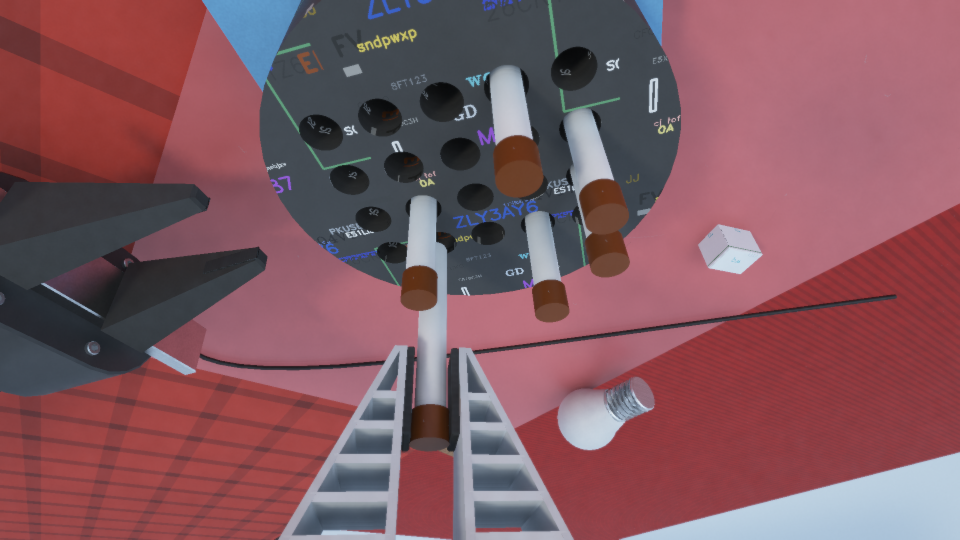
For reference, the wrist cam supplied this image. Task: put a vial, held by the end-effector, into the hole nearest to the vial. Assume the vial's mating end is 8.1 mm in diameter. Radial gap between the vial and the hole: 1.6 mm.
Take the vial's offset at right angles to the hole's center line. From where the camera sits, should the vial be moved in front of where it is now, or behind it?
behind
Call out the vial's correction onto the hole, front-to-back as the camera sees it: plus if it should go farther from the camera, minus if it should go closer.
+3.5 mm
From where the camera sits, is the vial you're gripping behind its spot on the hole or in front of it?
In front
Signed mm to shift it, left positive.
-1.7 mm
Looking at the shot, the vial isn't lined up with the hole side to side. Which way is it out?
Left
